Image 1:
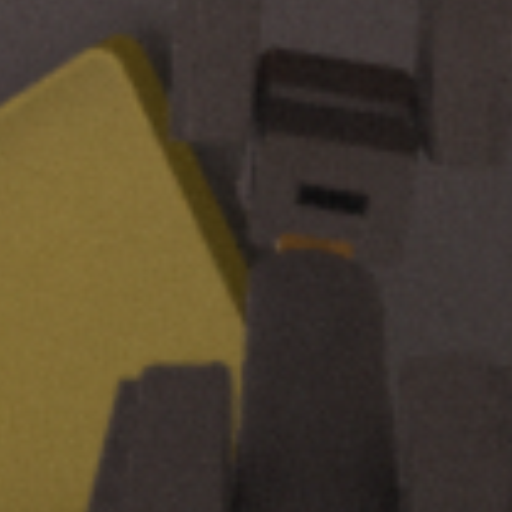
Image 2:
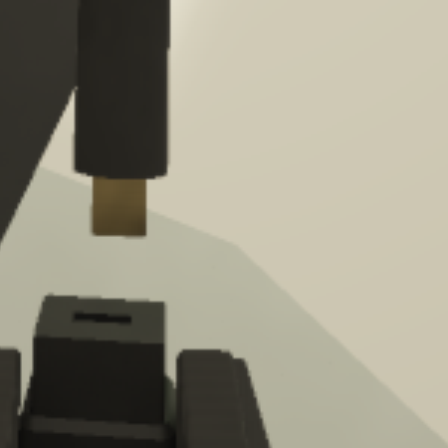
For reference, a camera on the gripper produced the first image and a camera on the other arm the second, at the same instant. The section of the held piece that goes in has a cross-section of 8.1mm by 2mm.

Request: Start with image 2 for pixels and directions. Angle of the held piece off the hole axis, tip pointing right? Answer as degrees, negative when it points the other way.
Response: 0
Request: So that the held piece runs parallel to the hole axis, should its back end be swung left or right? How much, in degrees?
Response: 0°
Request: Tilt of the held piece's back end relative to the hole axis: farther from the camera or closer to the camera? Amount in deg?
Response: 0°
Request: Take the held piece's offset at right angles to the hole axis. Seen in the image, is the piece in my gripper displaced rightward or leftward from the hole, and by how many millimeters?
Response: Rightward, 2.1 mm
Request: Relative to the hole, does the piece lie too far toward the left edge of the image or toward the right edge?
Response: It lies too far toward the right edge.
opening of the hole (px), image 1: (332, 199)
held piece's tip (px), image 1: (314, 247)
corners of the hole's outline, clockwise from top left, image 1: (298, 182), (369, 194), (365, 216), (295, 204)
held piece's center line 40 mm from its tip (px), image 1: (317, 483)
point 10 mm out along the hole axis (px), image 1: (333, 241)
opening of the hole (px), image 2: (102, 318)
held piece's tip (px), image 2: (118, 233)
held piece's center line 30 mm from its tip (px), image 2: (123, 17)
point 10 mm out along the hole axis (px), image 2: (104, 240)
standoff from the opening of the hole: 10.8 mm
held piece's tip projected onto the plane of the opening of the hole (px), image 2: (116, 317)
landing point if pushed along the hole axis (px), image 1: (314, 201)
